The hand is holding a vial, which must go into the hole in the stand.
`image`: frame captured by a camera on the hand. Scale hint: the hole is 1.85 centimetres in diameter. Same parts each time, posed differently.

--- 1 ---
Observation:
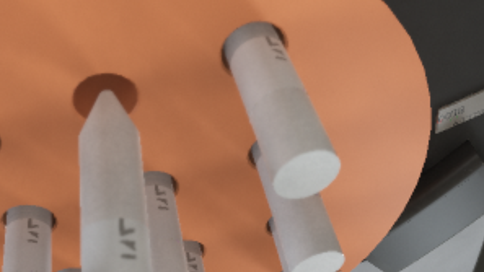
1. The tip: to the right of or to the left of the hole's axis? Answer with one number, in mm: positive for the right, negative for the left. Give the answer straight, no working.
0.5
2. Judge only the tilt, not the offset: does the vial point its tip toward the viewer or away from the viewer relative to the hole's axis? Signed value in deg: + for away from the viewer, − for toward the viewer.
-11
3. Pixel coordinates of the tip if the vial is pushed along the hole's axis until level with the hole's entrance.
(105,88)

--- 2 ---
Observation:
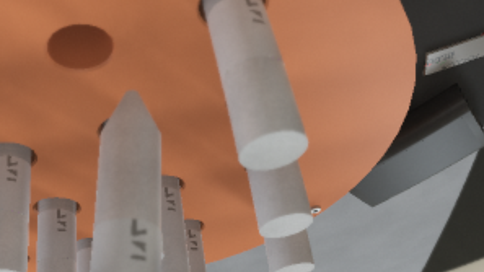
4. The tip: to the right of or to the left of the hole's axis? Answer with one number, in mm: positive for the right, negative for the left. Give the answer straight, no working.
13.3
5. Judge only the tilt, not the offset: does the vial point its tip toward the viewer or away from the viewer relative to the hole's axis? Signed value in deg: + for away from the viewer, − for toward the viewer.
1
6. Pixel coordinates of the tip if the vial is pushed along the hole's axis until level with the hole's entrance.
(128,62)

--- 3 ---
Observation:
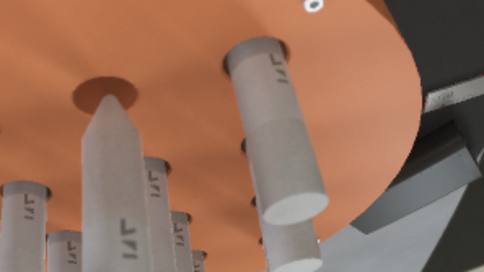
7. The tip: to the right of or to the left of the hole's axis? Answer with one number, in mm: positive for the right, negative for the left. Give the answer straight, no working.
1.2
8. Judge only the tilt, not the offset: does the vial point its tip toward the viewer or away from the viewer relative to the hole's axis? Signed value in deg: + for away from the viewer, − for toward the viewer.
2
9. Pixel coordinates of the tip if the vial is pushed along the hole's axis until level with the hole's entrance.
(109,91)

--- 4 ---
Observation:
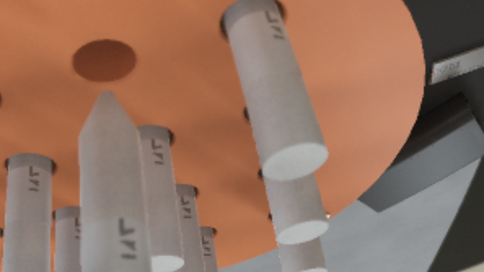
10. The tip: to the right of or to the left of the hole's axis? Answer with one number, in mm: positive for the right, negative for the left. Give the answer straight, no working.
0.0
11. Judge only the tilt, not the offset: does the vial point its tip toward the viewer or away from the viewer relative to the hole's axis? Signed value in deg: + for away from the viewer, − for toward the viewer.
0
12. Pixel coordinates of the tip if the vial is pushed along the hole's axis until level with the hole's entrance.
(104,63)

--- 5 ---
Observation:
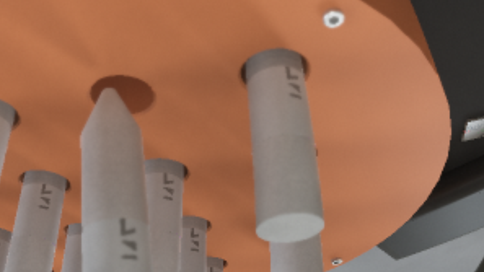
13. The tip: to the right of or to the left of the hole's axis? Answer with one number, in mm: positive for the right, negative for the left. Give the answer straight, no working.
-3.7
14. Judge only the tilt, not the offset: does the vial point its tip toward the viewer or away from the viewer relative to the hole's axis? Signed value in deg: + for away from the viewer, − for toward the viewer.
0
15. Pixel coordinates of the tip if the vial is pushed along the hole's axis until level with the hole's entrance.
(110,80)

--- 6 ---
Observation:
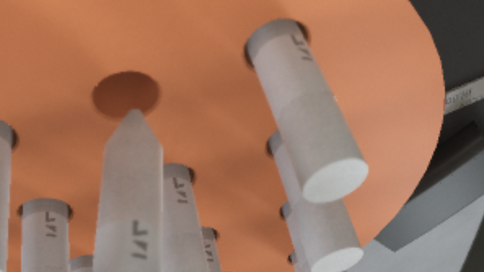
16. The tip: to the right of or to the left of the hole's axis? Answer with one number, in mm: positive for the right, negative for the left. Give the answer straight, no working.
1.6
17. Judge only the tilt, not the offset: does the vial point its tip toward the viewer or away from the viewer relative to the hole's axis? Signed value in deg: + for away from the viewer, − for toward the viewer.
2
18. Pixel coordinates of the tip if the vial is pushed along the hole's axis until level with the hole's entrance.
(134,112)

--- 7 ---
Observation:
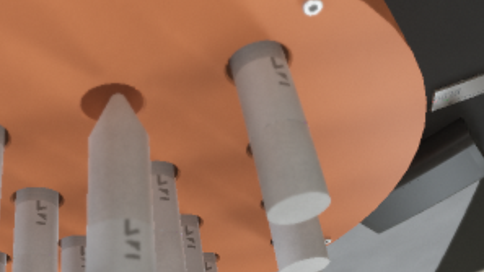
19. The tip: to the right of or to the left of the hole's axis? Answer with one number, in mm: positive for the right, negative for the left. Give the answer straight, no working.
1.8
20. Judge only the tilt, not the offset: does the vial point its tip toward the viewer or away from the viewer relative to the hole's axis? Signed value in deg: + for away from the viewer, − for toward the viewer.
1
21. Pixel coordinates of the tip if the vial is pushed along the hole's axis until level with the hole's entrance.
(117,87)
